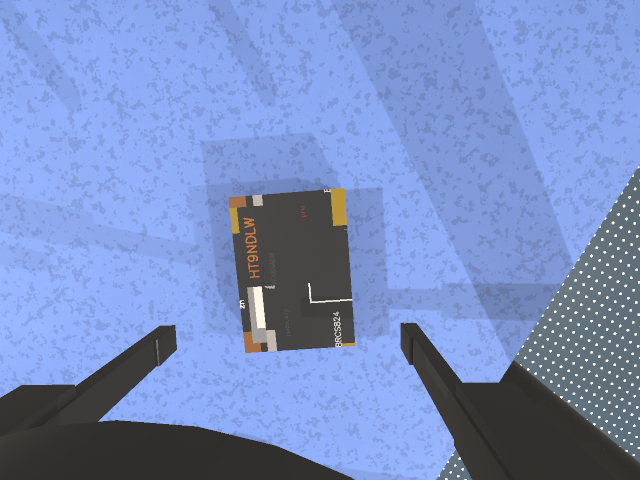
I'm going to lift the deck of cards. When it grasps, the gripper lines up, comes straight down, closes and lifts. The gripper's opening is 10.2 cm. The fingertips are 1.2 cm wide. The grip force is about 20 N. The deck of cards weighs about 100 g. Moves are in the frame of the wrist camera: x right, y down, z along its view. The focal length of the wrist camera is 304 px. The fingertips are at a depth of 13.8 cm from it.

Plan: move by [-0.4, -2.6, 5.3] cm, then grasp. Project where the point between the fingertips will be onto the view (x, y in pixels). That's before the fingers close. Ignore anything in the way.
[290, 268]

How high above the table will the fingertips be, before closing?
1.0 cm

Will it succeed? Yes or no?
Yes
